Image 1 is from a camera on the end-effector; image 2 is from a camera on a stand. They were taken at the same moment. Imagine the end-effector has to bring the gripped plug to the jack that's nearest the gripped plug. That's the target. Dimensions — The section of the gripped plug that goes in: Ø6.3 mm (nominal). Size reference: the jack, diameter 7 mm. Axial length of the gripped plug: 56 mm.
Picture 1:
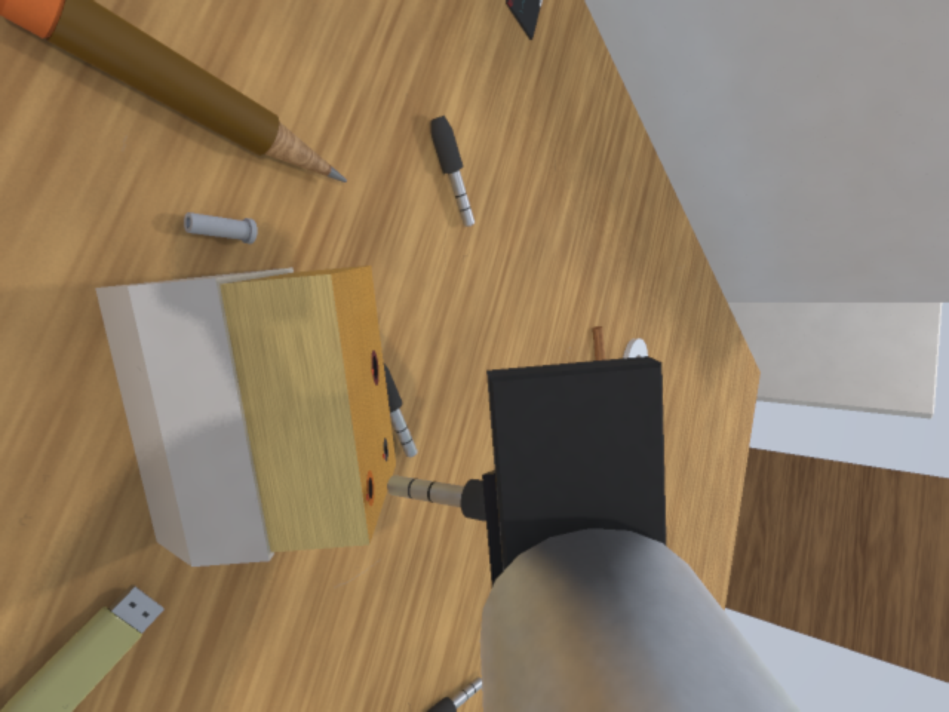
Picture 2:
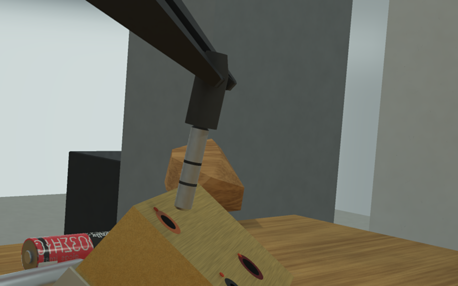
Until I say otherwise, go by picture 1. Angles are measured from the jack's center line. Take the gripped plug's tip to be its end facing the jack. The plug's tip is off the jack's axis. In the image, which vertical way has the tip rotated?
Up
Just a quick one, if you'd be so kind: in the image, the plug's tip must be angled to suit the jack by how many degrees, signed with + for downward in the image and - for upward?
+10.9°
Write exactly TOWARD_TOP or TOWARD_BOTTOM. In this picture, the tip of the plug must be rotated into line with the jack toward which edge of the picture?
TOWARD_BOTTOM
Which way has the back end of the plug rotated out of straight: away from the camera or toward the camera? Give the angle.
Toward the camera, 28.6°
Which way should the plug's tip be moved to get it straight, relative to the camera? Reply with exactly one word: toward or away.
toward
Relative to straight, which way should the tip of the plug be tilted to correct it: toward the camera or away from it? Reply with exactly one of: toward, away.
toward
